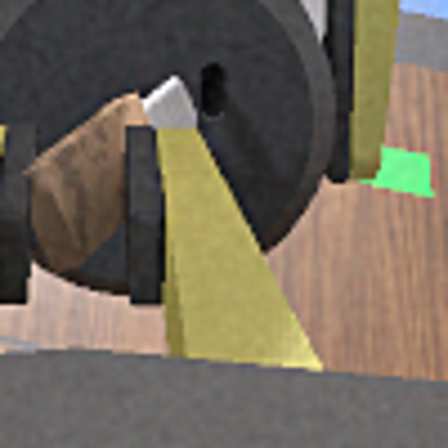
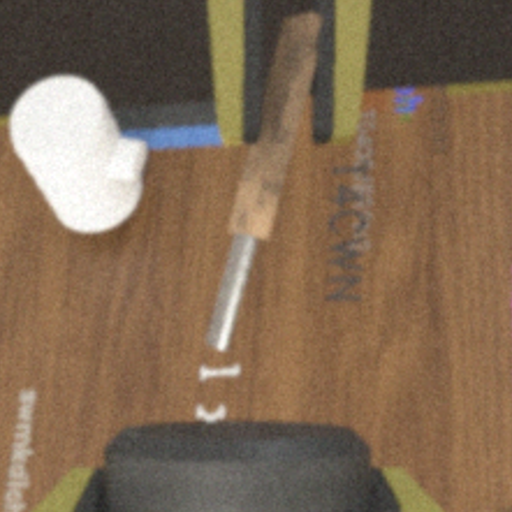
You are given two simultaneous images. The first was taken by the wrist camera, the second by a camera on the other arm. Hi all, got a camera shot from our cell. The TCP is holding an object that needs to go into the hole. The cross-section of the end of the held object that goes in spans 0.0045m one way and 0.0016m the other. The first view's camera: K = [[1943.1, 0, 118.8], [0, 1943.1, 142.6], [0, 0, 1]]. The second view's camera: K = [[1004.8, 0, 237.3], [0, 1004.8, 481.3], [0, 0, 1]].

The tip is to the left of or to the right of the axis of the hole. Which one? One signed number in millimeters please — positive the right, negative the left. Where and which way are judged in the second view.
3
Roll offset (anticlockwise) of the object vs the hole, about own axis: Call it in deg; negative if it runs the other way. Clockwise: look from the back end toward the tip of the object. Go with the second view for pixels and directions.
26
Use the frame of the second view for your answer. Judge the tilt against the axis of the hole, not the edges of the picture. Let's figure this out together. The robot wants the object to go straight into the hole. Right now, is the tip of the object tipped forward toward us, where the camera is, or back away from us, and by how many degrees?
Back away from us, 4 degrees.
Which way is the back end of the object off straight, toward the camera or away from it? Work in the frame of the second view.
Toward the camera, by 4°.
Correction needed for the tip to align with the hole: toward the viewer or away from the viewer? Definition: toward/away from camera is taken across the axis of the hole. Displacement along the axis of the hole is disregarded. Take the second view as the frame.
away
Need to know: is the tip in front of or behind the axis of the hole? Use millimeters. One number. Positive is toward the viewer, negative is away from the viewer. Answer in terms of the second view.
2
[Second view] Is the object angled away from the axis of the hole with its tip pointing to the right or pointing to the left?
left
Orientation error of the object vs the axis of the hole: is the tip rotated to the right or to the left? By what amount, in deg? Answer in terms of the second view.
left, 15 deg
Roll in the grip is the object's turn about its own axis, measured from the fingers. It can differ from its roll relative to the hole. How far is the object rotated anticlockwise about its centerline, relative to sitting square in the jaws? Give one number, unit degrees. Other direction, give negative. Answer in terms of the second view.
26
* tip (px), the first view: [182, 103]
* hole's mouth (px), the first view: [213, 91]
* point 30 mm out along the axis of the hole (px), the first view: [238, 194]
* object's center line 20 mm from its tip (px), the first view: [121, 155]
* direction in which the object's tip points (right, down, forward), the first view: [0.25, -0.21, 0.94]
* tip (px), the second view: [216, 346]
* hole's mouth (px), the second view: [190, 431]
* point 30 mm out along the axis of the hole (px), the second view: [189, 185]
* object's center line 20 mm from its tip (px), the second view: [261, 183]
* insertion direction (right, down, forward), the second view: [0.00, 0.99, 0.14]
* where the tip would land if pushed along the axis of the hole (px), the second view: [216, 432]
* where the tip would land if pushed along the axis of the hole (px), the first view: [176, 72]
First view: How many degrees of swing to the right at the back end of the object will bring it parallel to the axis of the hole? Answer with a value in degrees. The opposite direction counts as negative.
16
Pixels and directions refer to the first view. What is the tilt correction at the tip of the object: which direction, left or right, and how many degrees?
Left, 16°
